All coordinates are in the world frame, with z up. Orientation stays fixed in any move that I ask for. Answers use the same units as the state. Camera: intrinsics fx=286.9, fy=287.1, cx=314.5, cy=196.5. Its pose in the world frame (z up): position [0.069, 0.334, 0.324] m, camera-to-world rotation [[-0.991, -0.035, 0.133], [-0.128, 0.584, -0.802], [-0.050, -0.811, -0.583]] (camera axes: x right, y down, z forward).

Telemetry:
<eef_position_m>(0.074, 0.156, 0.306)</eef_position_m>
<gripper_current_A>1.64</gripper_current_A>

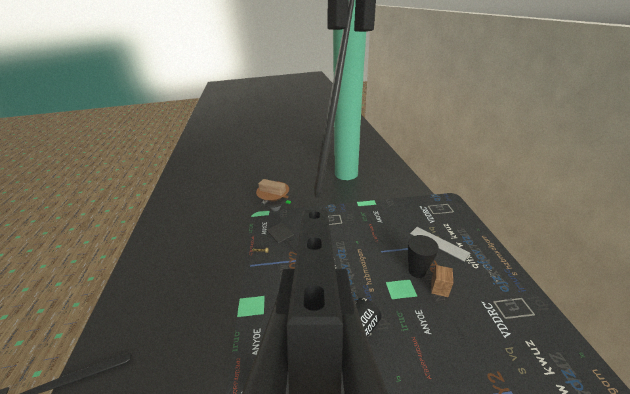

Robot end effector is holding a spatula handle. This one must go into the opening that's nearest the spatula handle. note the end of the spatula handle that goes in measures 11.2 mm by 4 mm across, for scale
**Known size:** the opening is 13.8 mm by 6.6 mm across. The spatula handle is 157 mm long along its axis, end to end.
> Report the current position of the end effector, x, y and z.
(0.074, 0.156, 0.306)
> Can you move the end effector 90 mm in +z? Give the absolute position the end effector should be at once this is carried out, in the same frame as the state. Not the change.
(0.074, 0.156, 0.396)
